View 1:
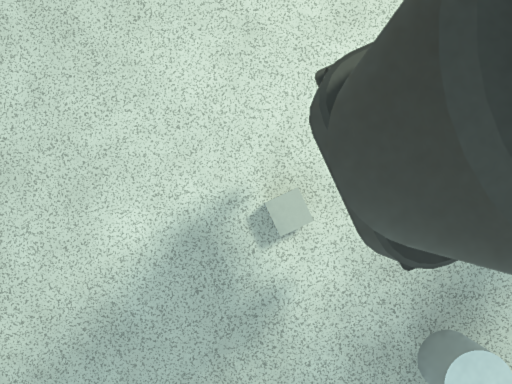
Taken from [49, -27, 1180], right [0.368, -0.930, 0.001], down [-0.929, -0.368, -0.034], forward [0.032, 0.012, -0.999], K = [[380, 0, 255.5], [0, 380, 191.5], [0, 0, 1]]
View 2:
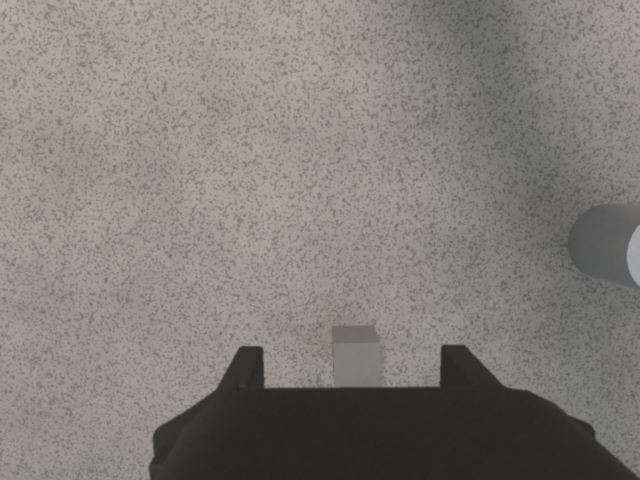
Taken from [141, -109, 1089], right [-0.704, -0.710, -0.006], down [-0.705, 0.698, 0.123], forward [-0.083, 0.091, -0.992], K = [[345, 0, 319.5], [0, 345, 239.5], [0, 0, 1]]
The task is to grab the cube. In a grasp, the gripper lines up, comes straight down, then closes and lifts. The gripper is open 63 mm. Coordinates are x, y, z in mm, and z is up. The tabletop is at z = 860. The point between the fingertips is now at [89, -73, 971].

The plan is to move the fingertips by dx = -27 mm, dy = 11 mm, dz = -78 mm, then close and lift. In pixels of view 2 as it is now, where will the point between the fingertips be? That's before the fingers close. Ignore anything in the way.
[359, 349]

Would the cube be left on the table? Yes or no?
Yes
